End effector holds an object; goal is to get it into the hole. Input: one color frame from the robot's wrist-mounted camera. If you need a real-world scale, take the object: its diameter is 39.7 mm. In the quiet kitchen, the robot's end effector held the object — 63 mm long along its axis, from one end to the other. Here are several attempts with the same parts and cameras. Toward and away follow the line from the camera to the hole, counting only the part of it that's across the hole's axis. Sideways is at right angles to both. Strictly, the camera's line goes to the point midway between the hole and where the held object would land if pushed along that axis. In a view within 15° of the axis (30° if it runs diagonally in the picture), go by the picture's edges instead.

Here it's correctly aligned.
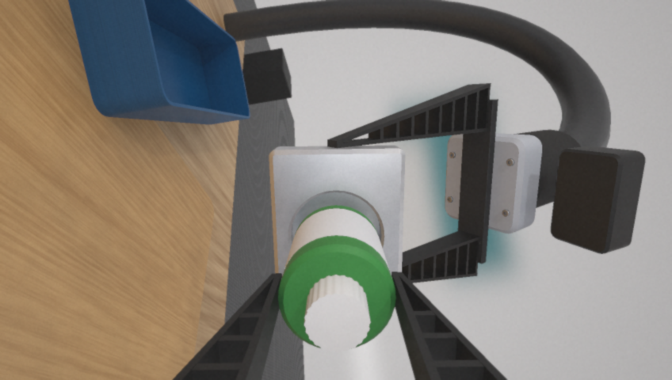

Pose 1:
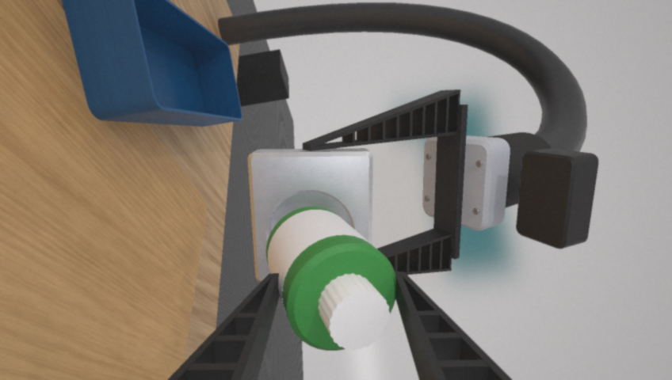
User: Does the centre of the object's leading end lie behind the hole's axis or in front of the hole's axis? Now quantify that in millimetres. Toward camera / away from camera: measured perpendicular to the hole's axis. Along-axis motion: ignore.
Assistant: 3 mm in front
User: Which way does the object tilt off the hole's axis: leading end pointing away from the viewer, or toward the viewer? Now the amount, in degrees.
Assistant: 4° away
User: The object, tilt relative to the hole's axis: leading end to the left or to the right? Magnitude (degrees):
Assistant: 18° left

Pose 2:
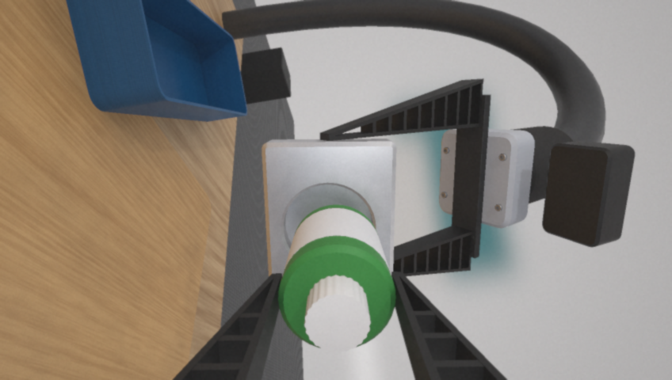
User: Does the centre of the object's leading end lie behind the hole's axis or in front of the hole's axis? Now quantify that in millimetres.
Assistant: 3 mm behind
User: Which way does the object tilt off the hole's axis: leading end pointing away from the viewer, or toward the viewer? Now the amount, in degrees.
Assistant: 0°
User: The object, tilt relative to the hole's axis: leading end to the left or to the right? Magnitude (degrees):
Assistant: 0°

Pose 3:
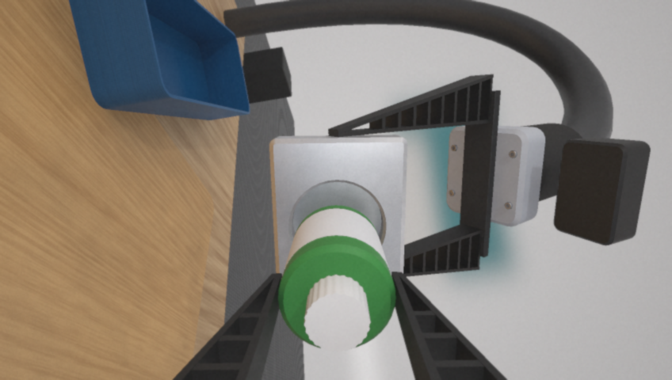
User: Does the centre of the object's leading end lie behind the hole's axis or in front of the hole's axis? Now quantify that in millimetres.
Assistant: 5 mm behind
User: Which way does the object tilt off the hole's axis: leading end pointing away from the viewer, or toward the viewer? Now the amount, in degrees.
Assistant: 0°
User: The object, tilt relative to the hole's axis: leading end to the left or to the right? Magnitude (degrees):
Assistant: 0°

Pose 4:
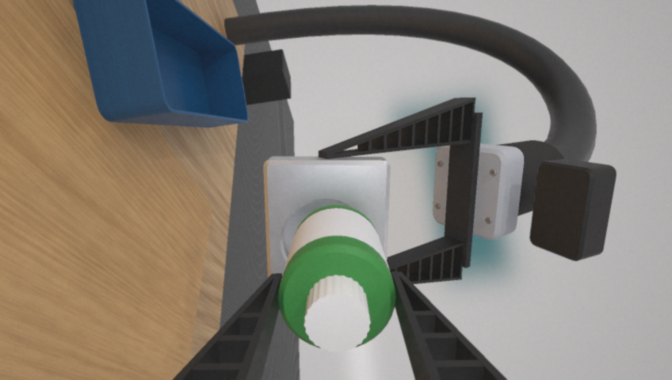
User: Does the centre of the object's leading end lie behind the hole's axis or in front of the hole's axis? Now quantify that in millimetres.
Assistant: 7 mm in front
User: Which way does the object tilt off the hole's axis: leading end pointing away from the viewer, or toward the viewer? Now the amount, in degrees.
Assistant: 0°
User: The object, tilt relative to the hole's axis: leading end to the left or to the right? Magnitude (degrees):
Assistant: 0°

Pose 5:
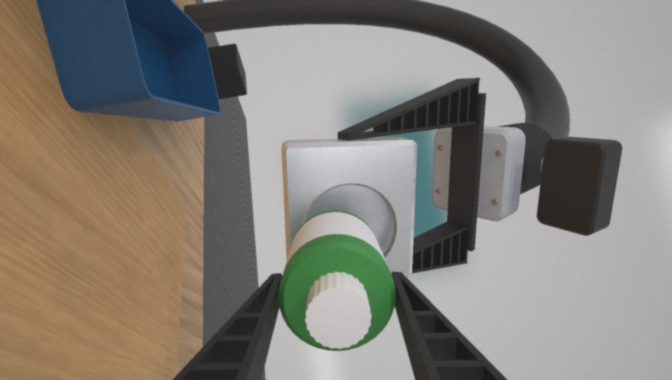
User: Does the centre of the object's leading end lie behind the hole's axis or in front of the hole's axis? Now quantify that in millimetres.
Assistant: 3 mm behind
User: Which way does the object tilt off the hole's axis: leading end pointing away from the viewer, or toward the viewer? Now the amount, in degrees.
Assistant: 6° away
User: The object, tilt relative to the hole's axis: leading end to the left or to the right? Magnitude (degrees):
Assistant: 5° right

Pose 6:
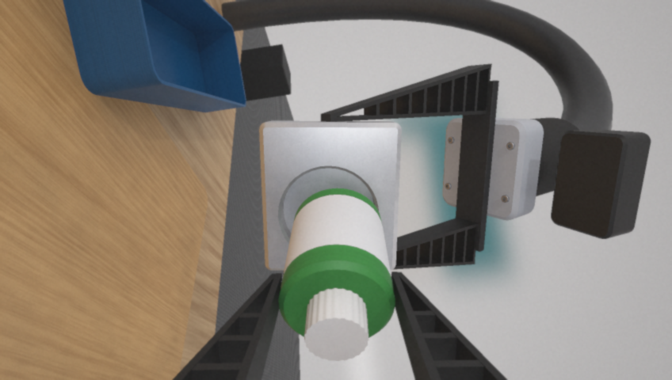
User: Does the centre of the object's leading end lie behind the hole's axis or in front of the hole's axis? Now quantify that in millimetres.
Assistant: 2 mm behind
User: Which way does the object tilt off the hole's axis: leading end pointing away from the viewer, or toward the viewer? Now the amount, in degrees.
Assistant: 16° toward
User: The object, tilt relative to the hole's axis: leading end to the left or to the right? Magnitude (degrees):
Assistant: 1° right

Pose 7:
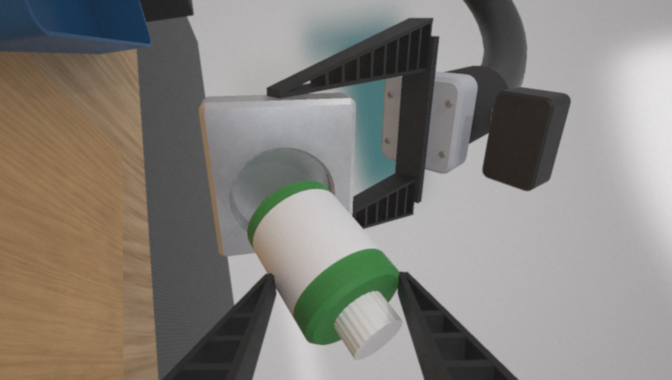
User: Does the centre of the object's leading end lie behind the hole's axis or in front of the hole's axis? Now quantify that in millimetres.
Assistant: 2 mm behind
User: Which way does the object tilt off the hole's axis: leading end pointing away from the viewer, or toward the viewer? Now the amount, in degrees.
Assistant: 22° toward
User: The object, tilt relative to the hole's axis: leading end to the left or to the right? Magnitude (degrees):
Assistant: 17° left
